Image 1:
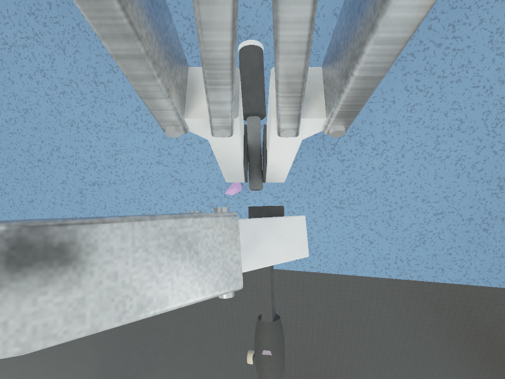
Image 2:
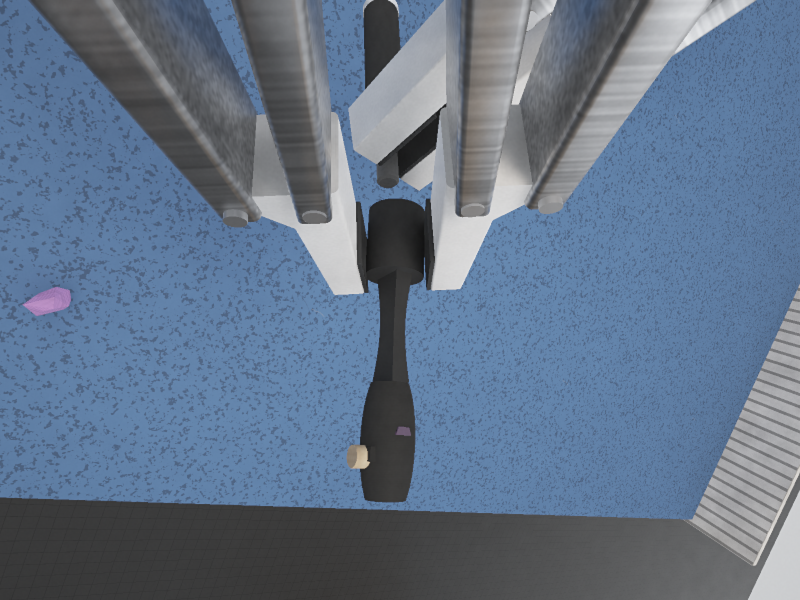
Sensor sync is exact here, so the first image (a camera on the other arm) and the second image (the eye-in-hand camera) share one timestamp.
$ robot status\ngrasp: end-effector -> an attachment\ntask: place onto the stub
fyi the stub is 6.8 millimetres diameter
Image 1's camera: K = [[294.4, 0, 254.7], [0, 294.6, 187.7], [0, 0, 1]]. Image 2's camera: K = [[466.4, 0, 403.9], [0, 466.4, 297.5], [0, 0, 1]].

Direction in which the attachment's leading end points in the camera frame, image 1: [-0.02, -1.00, 0.05]
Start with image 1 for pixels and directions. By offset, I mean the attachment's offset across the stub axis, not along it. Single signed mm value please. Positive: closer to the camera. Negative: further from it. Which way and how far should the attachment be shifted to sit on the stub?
1.2
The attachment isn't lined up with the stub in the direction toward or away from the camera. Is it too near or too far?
Too far
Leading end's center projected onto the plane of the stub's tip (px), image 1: (265, 190)
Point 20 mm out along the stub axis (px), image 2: (390, 241)
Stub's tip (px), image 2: (388, 183)
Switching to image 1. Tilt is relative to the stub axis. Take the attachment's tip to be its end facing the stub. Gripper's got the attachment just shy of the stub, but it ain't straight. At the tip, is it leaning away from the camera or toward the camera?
Toward
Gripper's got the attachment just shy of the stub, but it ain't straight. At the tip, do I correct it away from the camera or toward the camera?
Away
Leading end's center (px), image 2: (397, 212)
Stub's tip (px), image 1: (256, 190)
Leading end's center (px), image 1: (266, 206)
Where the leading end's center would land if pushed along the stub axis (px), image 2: (396, 190)
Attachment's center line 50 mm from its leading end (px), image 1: (268, 311)
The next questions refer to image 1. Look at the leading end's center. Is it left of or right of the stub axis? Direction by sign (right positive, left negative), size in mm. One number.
4.5
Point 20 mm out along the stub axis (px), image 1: (257, 231)
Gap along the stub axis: 7.9 mm
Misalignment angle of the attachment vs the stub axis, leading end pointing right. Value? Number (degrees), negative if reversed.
1
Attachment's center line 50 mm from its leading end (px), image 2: (390, 373)
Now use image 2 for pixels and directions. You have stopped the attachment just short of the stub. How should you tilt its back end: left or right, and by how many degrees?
Right, 5°
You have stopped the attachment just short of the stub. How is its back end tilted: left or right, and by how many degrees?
Left, 5°
